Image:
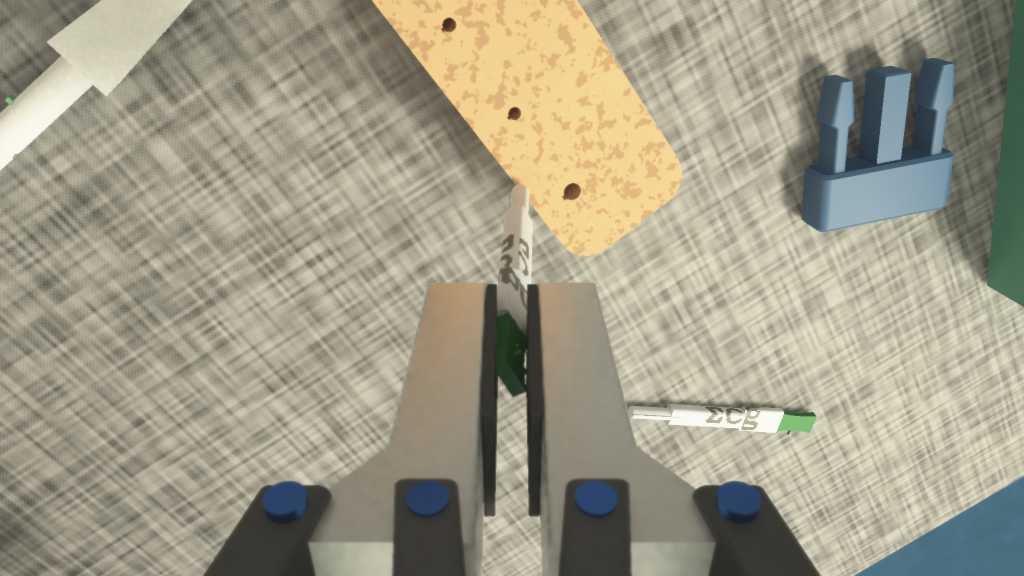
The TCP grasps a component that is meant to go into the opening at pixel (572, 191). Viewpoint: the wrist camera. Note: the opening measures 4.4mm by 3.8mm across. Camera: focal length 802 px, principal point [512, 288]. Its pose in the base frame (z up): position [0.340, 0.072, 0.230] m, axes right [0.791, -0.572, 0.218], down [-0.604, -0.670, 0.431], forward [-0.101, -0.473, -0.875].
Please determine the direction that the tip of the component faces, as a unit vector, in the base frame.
[0.26, -0.06, -0.96]
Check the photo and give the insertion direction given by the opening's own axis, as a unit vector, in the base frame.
[0.00, 0.00, -1.00]
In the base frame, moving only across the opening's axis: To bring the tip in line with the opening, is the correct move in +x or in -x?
+x
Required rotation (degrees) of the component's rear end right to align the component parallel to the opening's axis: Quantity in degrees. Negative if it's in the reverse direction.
14
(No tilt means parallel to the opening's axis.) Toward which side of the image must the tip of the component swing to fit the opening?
Left
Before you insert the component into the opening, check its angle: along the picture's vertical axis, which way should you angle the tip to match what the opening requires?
Down
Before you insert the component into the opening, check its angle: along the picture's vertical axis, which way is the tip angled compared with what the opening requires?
Up
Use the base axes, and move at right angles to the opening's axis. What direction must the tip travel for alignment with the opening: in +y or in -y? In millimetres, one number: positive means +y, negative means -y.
-7.8
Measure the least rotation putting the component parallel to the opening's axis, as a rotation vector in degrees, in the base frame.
[4, 15, 0]
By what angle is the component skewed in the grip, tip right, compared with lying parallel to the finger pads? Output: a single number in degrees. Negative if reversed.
2
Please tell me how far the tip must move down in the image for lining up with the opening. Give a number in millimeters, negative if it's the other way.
1.3
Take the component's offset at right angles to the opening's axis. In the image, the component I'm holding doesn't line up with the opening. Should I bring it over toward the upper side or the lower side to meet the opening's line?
lower
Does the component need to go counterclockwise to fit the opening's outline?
Yes
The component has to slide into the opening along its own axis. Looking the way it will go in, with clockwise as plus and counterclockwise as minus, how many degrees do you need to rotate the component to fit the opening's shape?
-7°
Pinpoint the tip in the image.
[520, 191]
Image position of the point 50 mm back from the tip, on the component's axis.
[512, 331]
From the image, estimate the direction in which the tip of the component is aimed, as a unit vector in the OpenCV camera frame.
[0.03, -0.53, 0.85]
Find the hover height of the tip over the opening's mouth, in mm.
1.2 mm
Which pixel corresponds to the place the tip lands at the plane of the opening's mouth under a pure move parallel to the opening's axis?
[519, 189]
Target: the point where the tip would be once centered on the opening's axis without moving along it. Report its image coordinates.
[573, 193]
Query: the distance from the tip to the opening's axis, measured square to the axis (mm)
11.7 mm
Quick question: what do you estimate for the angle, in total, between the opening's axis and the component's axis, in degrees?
16 degrees
